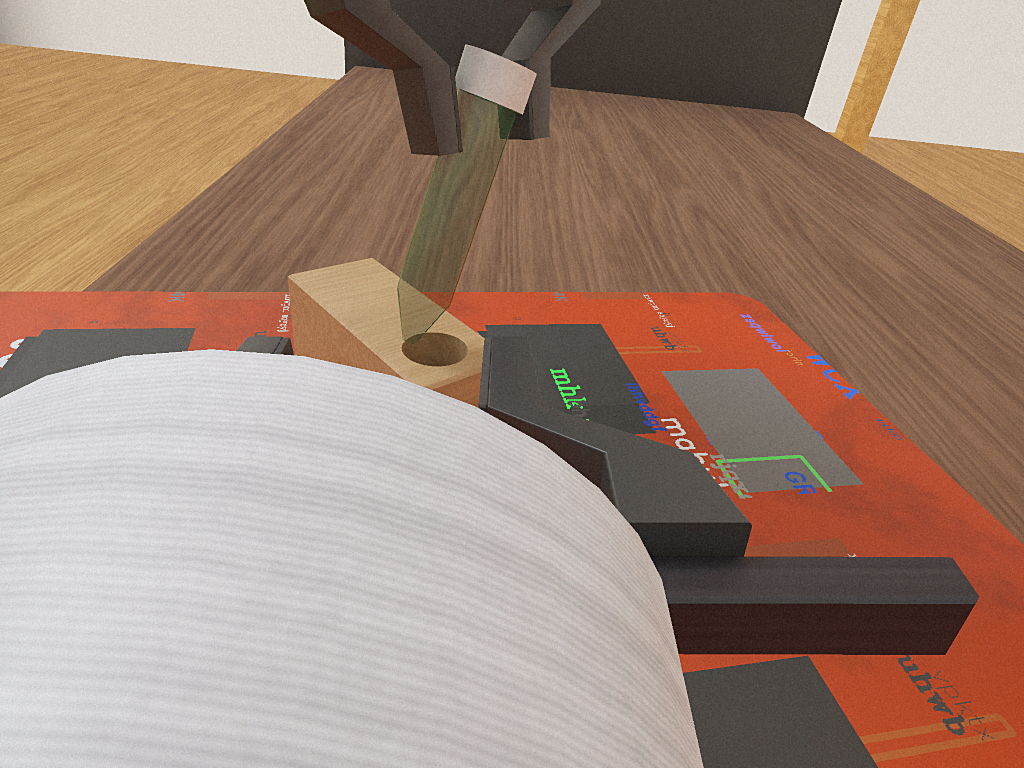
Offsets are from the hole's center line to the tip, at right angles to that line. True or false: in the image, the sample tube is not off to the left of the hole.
False
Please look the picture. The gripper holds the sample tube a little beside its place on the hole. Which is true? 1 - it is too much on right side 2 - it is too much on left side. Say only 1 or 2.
2
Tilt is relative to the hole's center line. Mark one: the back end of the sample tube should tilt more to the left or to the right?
left
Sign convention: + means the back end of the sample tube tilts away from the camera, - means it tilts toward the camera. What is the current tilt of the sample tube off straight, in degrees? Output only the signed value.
+11
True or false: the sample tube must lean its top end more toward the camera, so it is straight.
True
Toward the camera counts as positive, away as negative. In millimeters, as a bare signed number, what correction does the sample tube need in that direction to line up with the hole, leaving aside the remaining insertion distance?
-1
